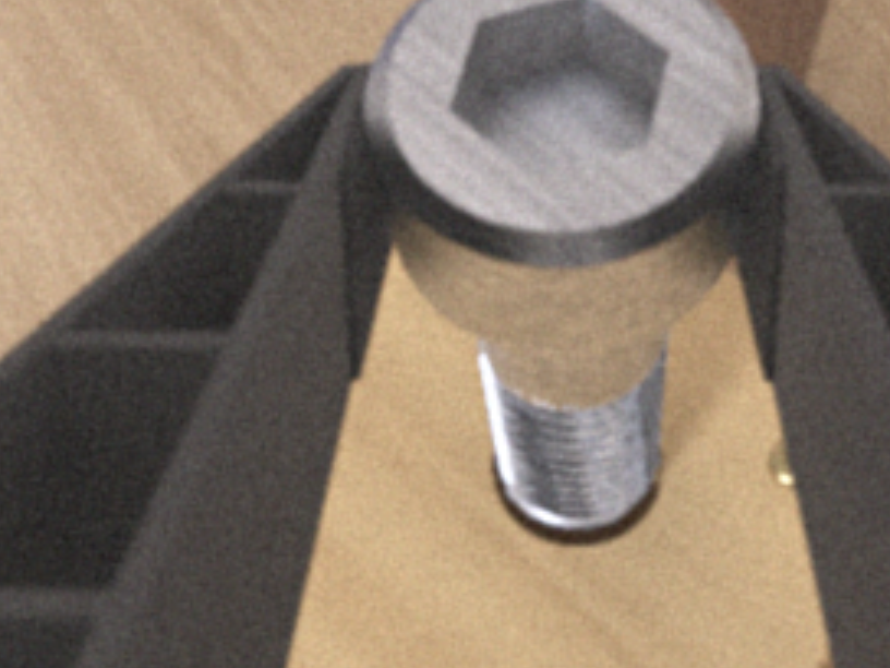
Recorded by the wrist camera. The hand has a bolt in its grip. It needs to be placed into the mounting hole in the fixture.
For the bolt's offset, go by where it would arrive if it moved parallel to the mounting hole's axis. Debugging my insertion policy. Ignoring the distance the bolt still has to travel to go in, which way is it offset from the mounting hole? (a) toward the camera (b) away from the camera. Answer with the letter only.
b

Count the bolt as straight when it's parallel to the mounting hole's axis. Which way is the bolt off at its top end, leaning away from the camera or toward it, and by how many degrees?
Toward the camera, 5.5°

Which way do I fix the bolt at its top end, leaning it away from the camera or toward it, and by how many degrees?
Away from the camera, 5.5°
